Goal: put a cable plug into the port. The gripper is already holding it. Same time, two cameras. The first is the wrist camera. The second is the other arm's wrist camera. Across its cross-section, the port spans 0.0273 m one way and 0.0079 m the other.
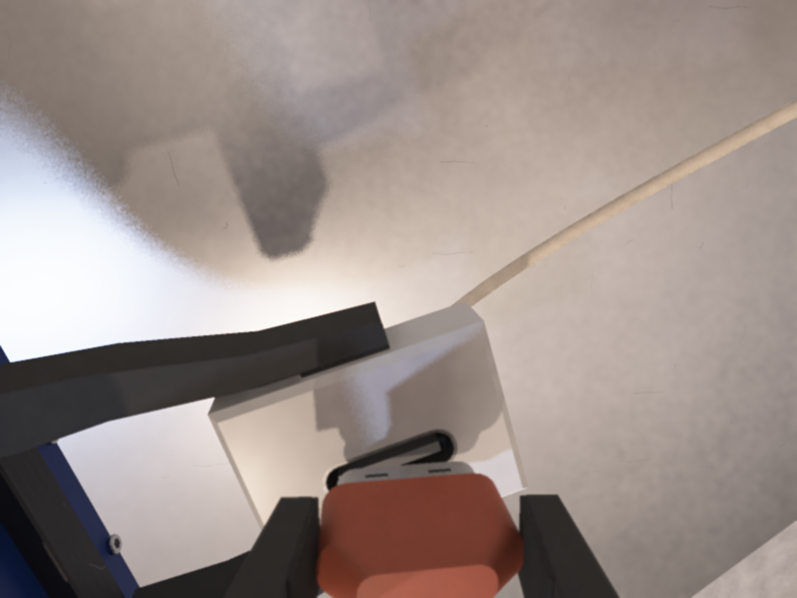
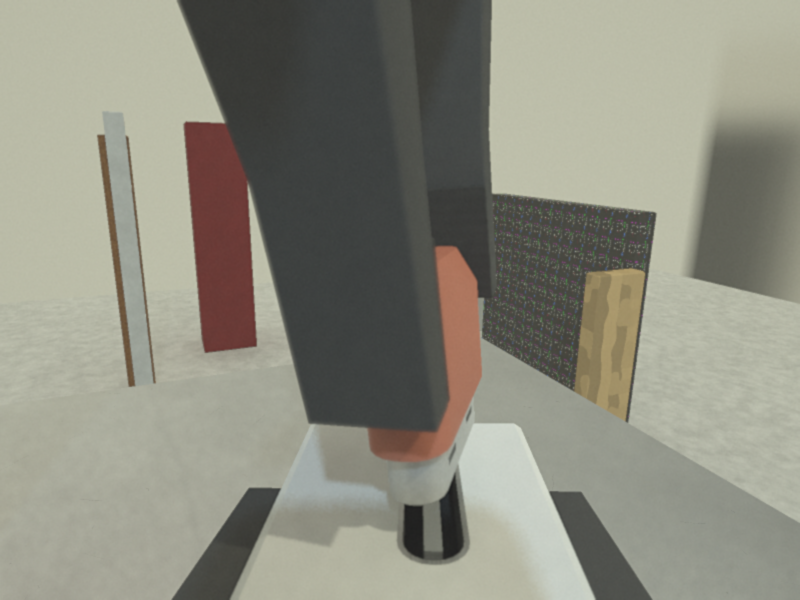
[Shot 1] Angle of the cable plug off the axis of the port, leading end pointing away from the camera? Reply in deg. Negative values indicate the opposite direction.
5
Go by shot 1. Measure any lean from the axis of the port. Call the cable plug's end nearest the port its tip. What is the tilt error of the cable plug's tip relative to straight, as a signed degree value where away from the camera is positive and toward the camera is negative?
+5°
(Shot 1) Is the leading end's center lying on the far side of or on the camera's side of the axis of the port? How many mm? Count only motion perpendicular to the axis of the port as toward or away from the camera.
1 mm to the far side
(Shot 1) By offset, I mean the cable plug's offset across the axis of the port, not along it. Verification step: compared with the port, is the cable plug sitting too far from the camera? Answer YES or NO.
YES
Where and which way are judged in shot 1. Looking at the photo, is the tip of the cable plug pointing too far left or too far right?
It's pointing too far right.
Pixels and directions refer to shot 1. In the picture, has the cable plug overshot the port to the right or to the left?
It has overshot to the right.
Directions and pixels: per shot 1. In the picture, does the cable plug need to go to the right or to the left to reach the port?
It needs to go to the left.
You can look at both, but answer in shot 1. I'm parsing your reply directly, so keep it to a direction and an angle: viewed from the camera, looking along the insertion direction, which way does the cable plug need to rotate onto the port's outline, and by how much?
counterclockwise 16°
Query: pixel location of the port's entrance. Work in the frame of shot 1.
x=390, y=465
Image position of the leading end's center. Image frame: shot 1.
x=406, y=482
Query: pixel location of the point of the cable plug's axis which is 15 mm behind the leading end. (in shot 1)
x=416, y=529
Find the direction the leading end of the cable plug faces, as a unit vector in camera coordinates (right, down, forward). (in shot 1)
[-0.11, -0.18, 0.98]
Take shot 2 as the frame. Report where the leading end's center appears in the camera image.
x=437, y=451
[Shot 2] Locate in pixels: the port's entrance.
x=431, y=496
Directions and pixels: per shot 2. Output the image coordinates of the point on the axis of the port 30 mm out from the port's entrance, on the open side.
x=434, y=294
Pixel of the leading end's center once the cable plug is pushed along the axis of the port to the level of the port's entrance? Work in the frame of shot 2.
x=436, y=488
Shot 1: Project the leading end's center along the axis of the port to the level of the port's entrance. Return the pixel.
x=402, y=465
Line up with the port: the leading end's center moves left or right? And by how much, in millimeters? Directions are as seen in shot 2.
1 mm left
